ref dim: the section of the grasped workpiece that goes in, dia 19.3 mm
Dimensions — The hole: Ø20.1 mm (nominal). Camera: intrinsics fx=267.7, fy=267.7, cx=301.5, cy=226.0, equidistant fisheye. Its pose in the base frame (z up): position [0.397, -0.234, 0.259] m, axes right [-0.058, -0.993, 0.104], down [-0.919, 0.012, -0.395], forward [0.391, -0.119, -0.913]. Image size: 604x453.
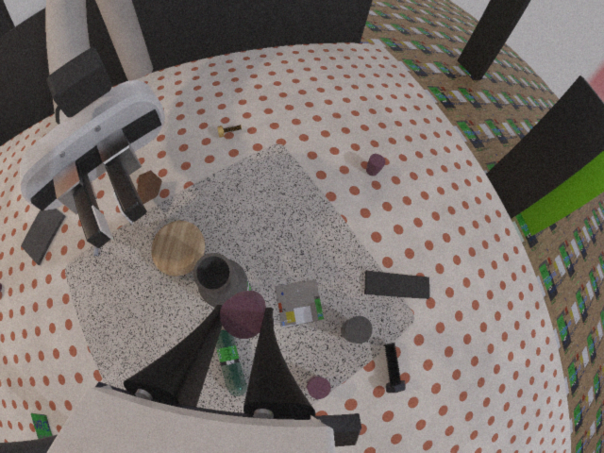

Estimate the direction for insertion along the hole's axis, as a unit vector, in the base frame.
[0.00, 0.00, -1.00]

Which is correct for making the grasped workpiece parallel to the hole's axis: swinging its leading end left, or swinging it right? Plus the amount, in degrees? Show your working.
Leading end at [251, 304]
20 mm back along its center line: [243, 315]
If it were straight, that would be at [247, 299]
The difference has a component of 4.2 px left
At about 2.19 px/mm, that's 4.2 / 2.19 = 1.9 mm
Its top leans asin(1.9 / 20) = 5° that way, so its leading end points right
=> 5 degrees left

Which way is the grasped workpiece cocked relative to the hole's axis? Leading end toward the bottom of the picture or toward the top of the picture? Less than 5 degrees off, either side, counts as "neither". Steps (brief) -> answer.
Leading end at [251, 304]
20 mm back along its center line: [243, 315]
If it were straight, that would be at [247, 299]
The difference has a component of 16.5 px toward the bottom of the picture
At about 2.17 px/mm, that's 16.5 / 2.17 = 7.6 mm
Its top leans asin(7.6 / 20) = 22° that way, so its leading end points toward the top of the picture
=> Up

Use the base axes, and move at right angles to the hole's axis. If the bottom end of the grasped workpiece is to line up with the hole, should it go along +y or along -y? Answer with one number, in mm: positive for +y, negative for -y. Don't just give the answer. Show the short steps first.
Move right ≈ -24.6 mm, along [-0.06, -1.00, 0.00]
Move toward the bottom of the picture ≈ -18.3 mm, along [-1.00, 0.06, 0.00]
y: -24.6 × -1.0 + -18.3 × 0.06 = 23.5 mm
=> 23.5

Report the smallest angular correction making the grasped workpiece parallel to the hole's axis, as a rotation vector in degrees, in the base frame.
[7, 22, 0]

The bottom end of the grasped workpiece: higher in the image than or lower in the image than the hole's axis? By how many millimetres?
18.3 mm lower
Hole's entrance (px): [212, 272]
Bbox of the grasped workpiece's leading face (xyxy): [237, 290, 265, 317]
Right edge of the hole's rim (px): [229, 273]
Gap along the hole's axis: 10.2 mm
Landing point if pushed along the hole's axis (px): [252, 306]
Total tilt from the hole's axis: 23 degrees
